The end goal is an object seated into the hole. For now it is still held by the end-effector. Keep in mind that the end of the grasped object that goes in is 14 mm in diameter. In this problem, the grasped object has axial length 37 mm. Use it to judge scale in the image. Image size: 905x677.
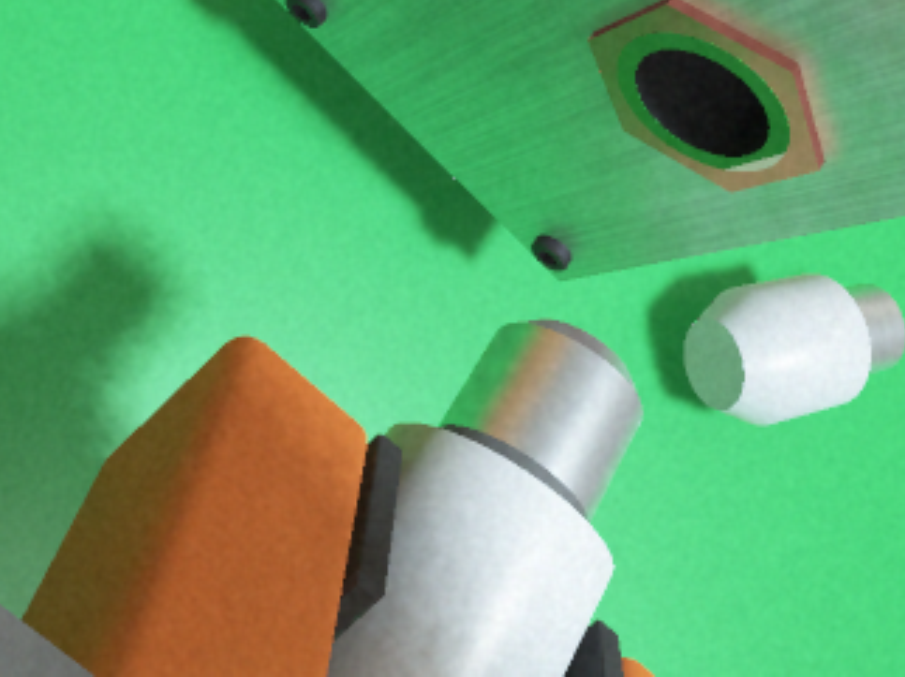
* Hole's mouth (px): (700, 104)
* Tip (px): (578, 356)
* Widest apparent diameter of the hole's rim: 150 px
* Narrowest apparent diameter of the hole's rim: 85 px
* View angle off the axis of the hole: 54.7°
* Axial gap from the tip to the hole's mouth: 27.9 mm
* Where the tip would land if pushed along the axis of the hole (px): (720, 125)
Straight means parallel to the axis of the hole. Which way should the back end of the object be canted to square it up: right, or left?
It should be canted left.
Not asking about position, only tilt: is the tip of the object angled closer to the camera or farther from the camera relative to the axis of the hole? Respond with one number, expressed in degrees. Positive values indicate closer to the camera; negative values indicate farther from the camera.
-1.2
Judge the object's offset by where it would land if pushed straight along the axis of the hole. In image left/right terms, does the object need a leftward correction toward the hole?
Yes
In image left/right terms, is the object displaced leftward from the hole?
No
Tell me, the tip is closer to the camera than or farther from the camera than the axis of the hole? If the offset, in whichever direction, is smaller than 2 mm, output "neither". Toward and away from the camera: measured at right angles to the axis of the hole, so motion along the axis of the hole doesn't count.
neither
